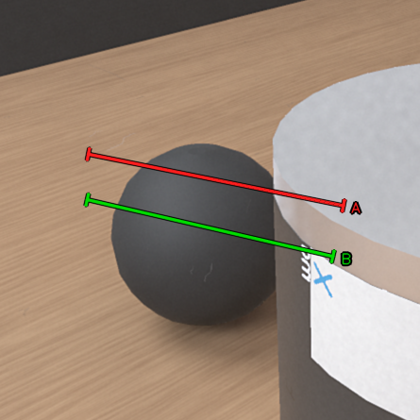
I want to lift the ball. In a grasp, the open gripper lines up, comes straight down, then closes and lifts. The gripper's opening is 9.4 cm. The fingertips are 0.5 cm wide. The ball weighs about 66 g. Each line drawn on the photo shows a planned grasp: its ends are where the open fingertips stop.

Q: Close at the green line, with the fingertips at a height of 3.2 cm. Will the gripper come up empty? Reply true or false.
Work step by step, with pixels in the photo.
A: Open fingertips: [87, 199] and [332, 256]
Way in: clear.
The fingers overlap it by 2.7 cm from their tips.
Width at the pads: 5.8 cm
Once gripped, the pads press on it about 10° from head-on.
Weight: about 66 g
Center of mass: [203, 234], 0.1 cm horizontally from the middle of where it's gripped
The pads can hold that.
Answer: false
